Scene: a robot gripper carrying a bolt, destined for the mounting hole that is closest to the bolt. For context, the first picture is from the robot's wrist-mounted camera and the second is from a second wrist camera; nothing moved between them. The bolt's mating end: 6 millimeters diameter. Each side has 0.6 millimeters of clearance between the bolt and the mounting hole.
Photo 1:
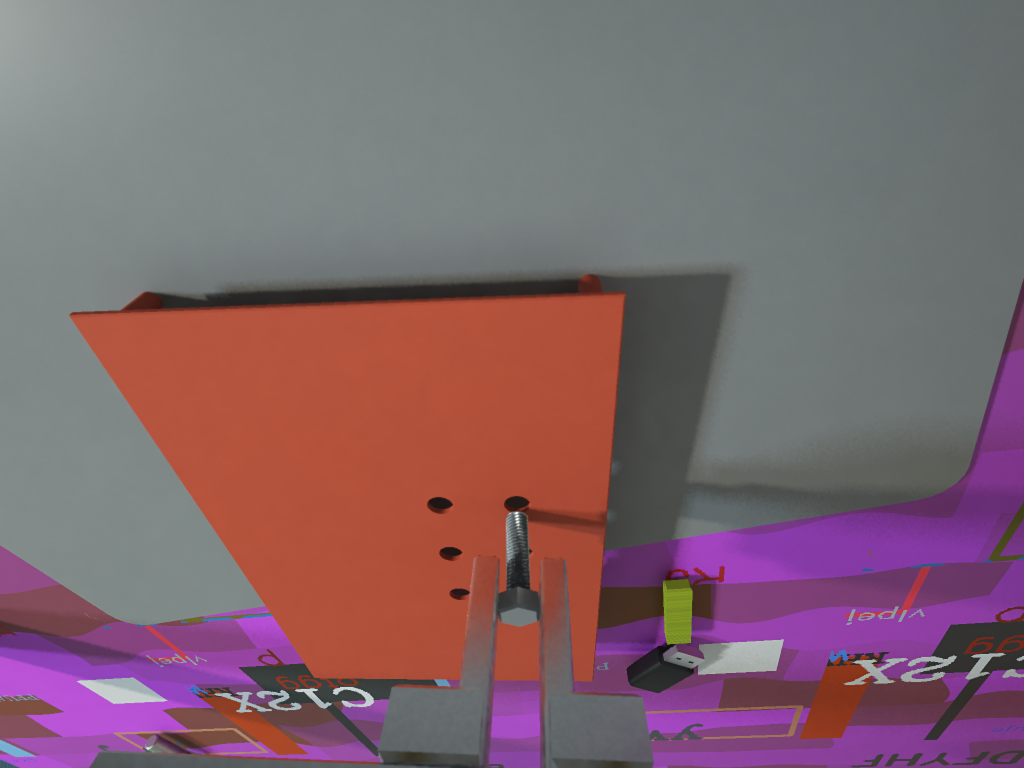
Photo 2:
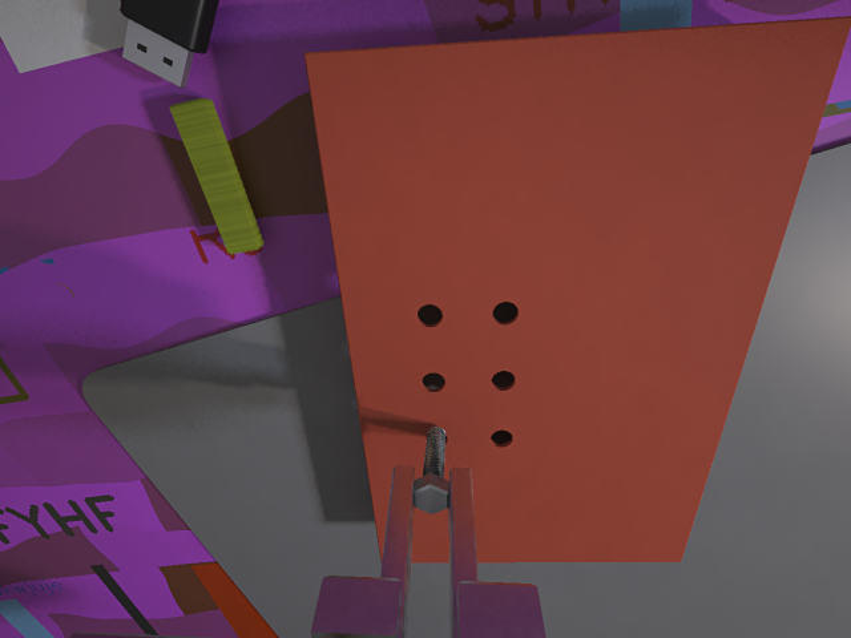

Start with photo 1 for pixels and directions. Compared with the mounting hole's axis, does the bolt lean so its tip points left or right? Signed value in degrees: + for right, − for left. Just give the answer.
-3
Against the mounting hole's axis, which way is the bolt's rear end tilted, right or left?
Right
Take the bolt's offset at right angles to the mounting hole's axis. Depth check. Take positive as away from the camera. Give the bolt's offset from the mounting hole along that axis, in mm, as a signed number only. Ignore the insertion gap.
+3.7
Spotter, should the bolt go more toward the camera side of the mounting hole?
Yes
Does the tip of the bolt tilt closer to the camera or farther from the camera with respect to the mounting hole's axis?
Closer
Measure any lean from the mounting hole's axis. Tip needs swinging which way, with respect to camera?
Away from the camera.
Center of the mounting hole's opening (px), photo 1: (517, 504)
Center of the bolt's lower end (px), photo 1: (517, 517)
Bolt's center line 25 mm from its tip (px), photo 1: (518, 607)
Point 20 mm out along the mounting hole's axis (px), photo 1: (514, 572)
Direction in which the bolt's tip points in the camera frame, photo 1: [-0.01, -0.64, 0.76]
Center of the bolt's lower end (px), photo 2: (436, 433)
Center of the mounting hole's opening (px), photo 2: (436, 440)
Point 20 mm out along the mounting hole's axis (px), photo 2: (435, 489)
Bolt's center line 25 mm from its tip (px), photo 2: (431, 494)
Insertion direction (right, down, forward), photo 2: [0.03, -0.44, 0.90]
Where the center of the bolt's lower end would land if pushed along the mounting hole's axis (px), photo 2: (436, 431)
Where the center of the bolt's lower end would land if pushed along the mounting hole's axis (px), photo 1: (517, 513)
